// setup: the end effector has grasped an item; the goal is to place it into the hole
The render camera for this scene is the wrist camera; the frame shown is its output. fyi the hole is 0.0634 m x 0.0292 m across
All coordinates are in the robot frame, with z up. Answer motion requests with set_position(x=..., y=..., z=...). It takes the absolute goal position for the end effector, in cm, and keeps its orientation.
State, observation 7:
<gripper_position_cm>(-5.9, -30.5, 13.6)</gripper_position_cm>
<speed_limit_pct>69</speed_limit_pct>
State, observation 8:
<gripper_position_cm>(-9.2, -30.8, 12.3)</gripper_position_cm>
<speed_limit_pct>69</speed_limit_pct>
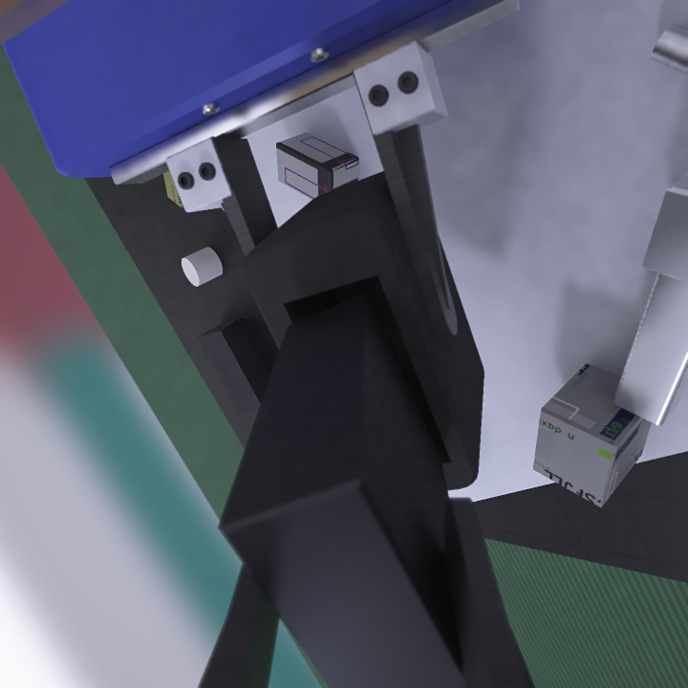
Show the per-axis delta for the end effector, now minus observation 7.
(-3.3, -0.3, -1.3)
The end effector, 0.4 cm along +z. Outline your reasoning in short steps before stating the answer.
Now at (-9.2, -30.8, 12.3)
Move by (0.0, 0.0, 0.4)
x: -9.2 + 0.0 = -9.2
y: -30.8 + 0.0 = -30.8
z: 12.3 + 0.4 = 12.7
=> set_position(x=-9.2, y=-30.8, z=12.7)
